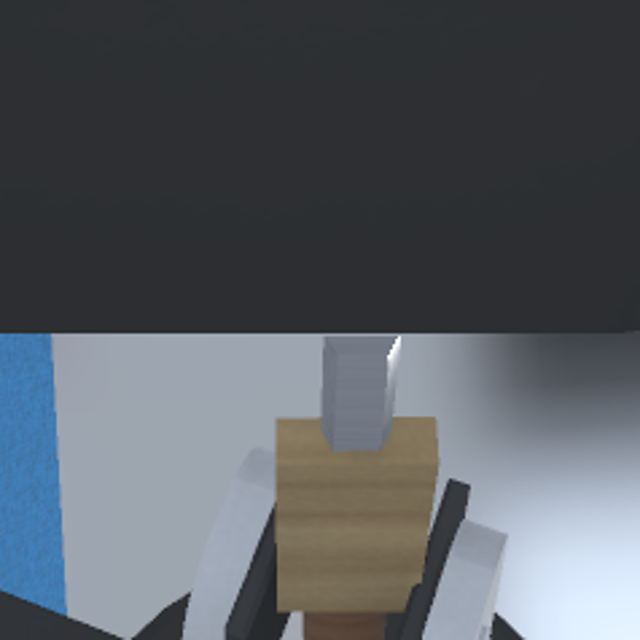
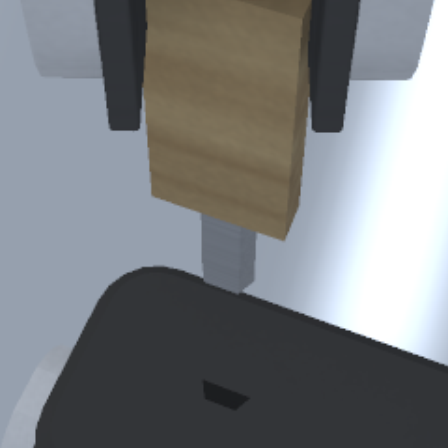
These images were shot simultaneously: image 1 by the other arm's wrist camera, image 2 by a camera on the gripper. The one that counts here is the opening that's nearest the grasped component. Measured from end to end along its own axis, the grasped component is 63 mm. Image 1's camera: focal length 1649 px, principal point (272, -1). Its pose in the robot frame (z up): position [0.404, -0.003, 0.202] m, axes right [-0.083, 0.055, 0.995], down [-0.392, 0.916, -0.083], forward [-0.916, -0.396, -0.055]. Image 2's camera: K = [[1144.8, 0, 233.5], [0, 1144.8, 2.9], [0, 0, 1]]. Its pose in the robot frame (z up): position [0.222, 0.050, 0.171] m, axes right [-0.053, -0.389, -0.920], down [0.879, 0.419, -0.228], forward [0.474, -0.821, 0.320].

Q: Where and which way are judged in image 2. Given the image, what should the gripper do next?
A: It's lined up and straight, so slide it straight in.
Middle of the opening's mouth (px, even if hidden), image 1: (380, 113)
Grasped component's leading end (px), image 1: (362, 346)
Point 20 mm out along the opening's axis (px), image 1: (364, 306)
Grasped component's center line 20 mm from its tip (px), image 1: (353, 482)
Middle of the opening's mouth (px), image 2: (223, 396)
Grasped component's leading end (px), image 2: (224, 280)
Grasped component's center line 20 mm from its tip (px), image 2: (225, 154)
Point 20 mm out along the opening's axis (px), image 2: (225, 307)
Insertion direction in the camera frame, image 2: [-0.02, 0.68, 0.74]
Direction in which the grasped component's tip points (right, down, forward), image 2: [-0.01, 0.68, 0.74]
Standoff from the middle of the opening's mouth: 25 mm
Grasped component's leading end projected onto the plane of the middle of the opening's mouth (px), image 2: (222, 396)
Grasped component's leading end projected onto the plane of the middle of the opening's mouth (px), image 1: (381, 113)
